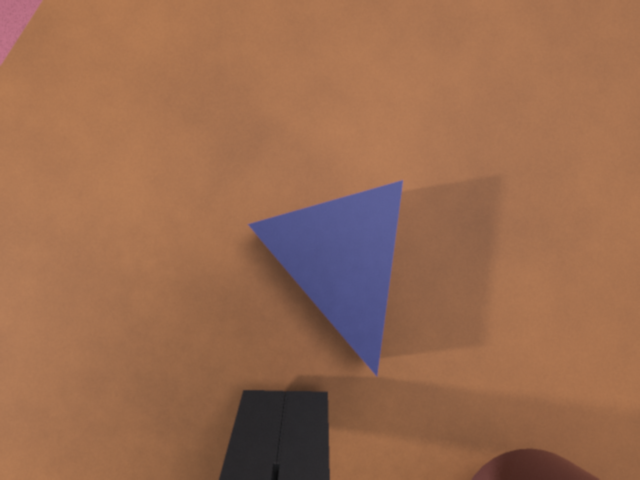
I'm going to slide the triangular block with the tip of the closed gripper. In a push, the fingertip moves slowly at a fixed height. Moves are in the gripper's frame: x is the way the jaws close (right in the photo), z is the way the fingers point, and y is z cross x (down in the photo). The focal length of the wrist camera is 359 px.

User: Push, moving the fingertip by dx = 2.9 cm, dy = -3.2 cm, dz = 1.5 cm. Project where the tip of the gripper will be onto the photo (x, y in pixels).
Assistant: (370, 306)

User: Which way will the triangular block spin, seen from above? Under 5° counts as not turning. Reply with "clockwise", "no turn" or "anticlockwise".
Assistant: anticlockwise

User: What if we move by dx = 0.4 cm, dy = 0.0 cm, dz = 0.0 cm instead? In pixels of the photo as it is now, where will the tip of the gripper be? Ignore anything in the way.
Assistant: (296, 407)

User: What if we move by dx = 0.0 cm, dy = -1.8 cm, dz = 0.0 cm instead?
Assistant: (285, 365)
